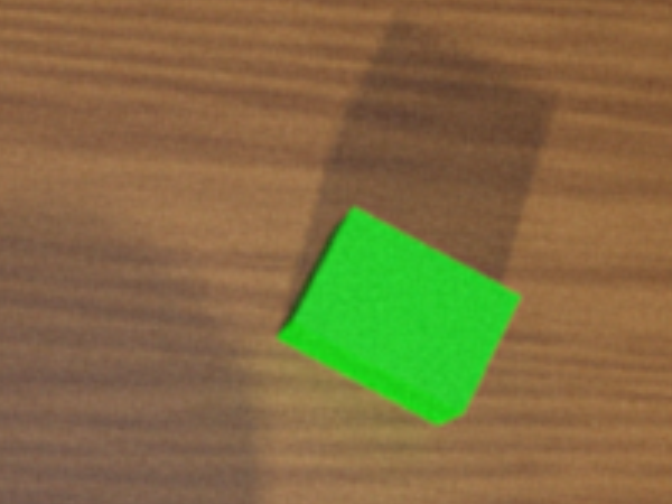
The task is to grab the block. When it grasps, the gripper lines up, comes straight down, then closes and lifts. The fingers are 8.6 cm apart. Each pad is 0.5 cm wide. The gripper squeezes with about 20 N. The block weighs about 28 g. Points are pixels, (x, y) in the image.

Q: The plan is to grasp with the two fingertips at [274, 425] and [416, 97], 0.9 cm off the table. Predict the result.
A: It's held firmly, and lifts cleanly.
